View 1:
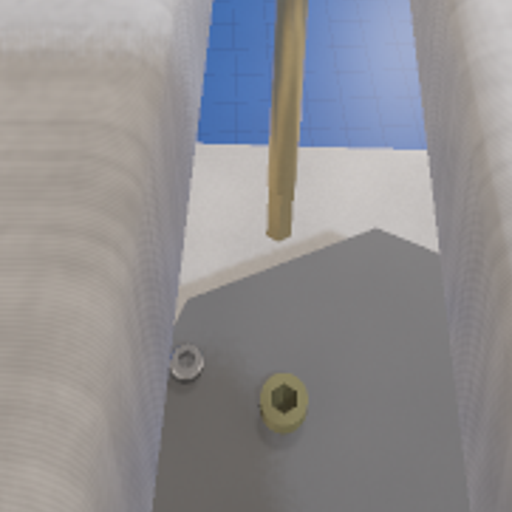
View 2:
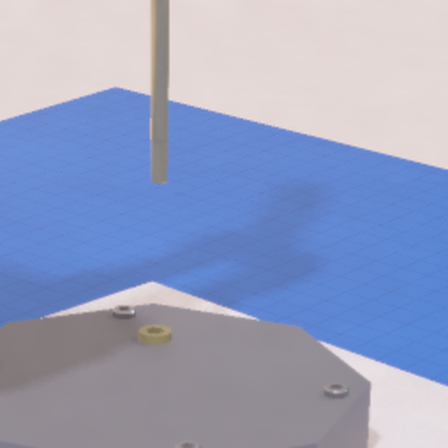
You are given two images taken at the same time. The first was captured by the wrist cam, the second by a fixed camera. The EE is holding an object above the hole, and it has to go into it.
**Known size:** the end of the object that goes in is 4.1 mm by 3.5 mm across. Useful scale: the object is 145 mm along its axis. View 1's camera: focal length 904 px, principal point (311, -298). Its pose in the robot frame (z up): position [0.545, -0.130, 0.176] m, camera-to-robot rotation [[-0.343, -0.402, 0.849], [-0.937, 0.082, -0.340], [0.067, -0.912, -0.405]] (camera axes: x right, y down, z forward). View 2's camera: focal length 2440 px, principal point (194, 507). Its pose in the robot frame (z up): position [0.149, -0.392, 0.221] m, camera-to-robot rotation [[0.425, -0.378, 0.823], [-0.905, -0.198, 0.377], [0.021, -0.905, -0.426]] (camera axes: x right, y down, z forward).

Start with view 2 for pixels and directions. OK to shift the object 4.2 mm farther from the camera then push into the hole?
Not yet. That move goes the wrong way. Shift the object 4.2 mm closer to the camera. Then push it straight in.
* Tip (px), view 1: (278, 230)
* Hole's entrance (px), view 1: (284, 398)
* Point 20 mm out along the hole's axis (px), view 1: (291, 317)
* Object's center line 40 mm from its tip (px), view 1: (291, 16)
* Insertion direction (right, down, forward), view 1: [-0.07, 0.91, 0.40]
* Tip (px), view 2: (159, 181)
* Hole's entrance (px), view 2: (154, 330)
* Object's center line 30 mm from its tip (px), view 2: (159, 50)
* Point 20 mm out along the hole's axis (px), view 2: (156, 247)
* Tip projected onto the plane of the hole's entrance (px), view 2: (156, 324)
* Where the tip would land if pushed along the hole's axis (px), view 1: (267, 375)
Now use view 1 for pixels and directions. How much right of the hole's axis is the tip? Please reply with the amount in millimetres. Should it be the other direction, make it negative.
-2.9
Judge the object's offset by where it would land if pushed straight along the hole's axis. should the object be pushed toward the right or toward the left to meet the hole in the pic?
toward the right
